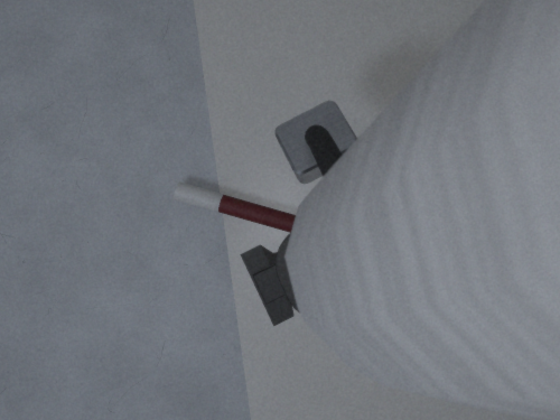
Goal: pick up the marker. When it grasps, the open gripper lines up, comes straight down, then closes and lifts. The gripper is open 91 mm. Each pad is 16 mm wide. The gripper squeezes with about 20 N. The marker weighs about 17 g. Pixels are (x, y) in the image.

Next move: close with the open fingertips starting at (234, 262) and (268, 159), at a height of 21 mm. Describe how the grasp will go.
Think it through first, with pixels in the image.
Way in: clear.
Between the pads: nothing. They close 5 mm short of it.
Answer: The fingers miss it, and close on air.
